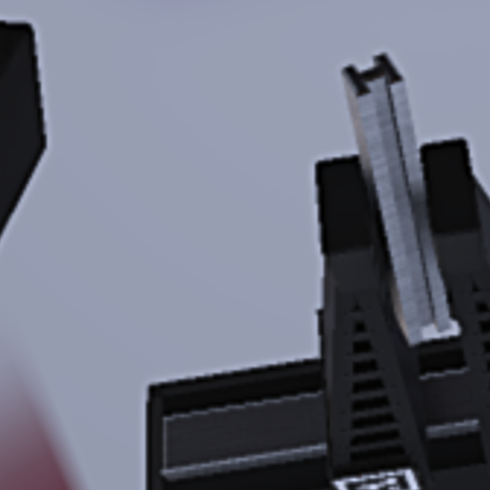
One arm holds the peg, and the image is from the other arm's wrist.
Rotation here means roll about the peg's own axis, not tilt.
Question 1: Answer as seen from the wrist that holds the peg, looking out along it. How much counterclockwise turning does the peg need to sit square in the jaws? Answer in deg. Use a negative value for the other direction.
17.9
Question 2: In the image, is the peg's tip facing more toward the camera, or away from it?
toward
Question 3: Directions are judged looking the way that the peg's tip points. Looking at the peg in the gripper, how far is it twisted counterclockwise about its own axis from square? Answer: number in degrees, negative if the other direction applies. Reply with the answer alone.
-17.9
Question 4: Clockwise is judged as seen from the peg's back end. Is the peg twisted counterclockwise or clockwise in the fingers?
clockwise
